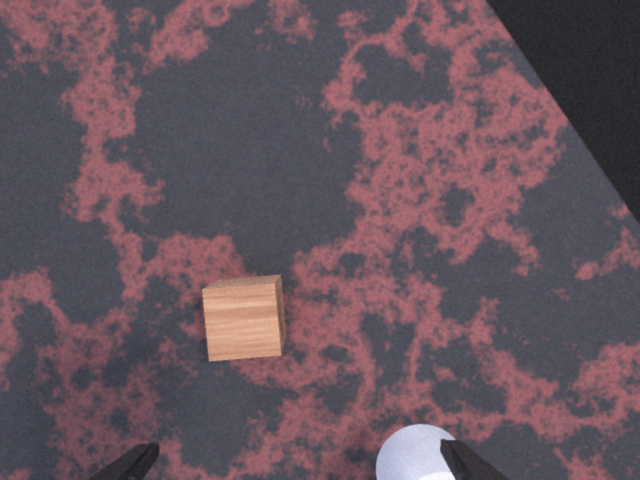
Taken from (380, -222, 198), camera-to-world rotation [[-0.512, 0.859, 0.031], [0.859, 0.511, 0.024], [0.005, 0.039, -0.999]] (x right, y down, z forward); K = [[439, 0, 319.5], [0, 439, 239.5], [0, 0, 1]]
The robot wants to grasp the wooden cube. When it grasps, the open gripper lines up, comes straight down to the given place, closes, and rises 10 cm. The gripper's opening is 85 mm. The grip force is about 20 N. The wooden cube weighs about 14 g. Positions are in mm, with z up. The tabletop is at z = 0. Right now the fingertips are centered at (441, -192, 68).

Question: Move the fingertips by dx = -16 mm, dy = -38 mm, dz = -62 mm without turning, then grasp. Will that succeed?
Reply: Yes.

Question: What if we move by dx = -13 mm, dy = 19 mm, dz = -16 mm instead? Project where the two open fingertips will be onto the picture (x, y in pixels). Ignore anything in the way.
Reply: (244, 419) and (494, 416)

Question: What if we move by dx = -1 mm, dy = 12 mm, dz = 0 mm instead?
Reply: (196, 464) and (475, 461)

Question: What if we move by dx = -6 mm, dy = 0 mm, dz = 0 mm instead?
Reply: (169, 431) and (450, 428)

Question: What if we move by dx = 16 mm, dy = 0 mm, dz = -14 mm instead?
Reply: (150, 467) and (403, 464)
